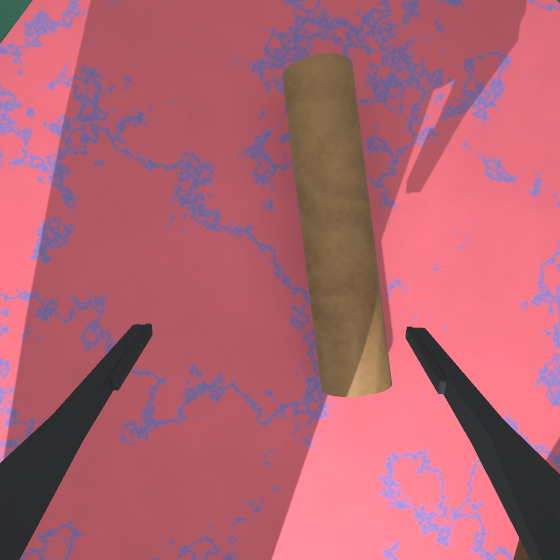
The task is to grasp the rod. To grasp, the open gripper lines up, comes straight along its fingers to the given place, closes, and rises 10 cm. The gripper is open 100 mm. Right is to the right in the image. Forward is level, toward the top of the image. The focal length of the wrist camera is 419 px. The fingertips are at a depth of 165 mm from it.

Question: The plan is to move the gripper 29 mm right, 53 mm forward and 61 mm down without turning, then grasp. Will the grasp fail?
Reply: No

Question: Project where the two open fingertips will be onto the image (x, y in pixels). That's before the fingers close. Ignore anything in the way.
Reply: (240, 216) and (425, 218)
